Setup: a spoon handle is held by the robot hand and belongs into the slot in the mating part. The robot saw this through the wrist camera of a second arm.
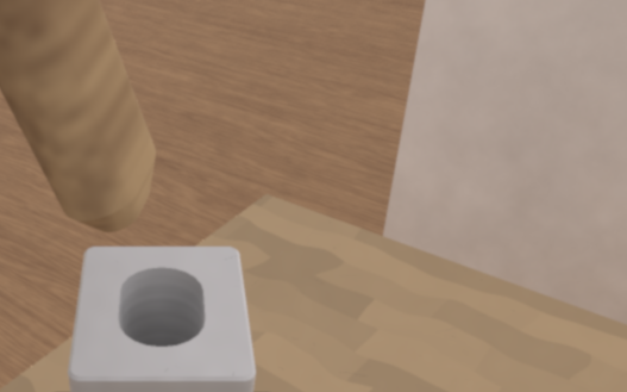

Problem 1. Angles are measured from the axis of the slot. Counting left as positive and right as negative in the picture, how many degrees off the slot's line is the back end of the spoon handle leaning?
18.5°
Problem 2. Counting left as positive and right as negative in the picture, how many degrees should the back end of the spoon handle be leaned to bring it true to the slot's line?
-18.5°
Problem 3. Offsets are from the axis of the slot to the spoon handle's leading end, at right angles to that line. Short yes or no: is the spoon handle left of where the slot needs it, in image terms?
Yes
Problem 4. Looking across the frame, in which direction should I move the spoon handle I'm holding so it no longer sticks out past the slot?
To the right.
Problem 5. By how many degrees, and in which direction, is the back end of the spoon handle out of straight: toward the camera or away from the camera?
3.8°, toward the camera
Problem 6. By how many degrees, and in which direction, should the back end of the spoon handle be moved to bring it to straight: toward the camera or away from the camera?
3.8°, away from the camera
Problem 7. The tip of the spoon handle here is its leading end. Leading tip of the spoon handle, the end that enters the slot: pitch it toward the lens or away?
Toward the lens
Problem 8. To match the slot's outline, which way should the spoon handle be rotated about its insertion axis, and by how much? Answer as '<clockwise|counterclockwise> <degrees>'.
counterclockwise 19.4
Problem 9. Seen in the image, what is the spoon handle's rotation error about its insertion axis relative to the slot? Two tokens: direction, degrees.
clockwise 19.4
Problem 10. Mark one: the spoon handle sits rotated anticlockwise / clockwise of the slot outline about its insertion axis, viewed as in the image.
clockwise
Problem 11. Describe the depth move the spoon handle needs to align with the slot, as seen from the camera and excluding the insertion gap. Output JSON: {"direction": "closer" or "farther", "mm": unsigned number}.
{"direction": "farther", "mm": 1.7}
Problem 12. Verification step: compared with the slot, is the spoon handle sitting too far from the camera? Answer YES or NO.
NO
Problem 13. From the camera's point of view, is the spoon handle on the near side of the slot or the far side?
The near side.
